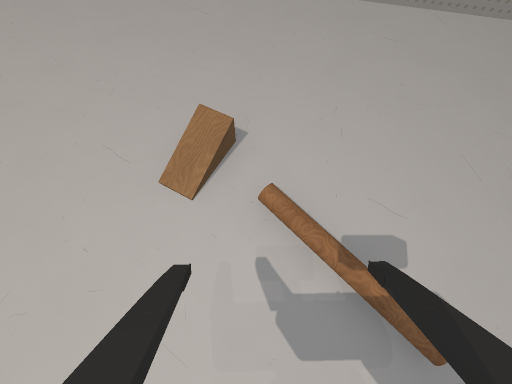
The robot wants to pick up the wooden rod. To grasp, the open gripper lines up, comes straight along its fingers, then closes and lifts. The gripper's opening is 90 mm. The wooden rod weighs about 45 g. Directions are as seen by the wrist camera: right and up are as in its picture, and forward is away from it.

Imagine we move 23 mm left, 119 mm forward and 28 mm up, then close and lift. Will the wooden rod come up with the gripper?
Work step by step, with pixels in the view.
Open fingertips: (199, 202) and (290, 201)
Their height above the table: 12 mm
Way in: a finger hits the wooden rod at (292, 208).
Answer: No

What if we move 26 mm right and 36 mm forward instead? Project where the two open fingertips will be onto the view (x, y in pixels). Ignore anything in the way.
(245, 251) and (382, 249)

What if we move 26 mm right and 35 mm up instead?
(243, 198) and (419, 196)

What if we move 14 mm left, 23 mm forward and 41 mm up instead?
(177, 188) and (327, 186)

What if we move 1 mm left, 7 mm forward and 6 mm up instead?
(193, 253) and (360, 251)

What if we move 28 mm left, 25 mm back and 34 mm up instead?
(104, 202) and (326, 199)

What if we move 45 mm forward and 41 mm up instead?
(208, 188) and (338, 187)

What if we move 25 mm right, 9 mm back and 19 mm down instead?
(238, 315) and (428, 311)

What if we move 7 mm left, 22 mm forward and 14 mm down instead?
(189, 280) and (339, 278)
